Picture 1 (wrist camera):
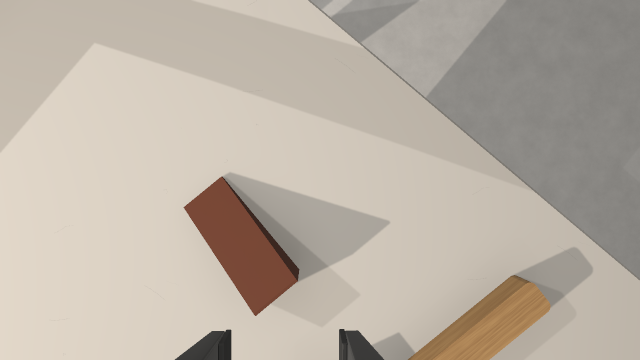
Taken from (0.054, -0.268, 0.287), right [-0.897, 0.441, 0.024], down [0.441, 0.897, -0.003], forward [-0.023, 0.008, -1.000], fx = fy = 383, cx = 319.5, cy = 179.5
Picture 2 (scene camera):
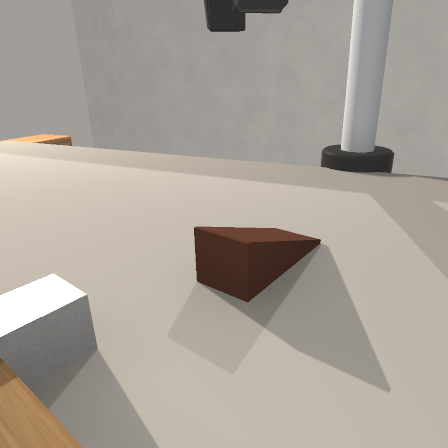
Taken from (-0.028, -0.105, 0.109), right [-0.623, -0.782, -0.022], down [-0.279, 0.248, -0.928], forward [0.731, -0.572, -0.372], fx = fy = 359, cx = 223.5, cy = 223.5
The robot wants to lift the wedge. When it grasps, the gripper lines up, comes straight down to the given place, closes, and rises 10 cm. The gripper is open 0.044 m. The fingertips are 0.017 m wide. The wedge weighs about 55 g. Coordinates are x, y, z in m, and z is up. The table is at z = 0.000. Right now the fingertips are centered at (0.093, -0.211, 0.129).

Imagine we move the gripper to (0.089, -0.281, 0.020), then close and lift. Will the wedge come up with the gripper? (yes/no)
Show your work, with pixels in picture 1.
Open fingertips: (225, 186) and (289, 186)
Their height above the table: 0.020 m
Way in: clear.
Between the pads: nothing. They close 0.010 m short of it.
Answer: no

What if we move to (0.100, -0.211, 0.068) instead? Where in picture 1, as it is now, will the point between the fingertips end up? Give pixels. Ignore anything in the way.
(281, 307)

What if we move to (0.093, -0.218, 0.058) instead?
(288, 285)

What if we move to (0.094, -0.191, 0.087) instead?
(307, 348)

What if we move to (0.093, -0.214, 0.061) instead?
(291, 293)
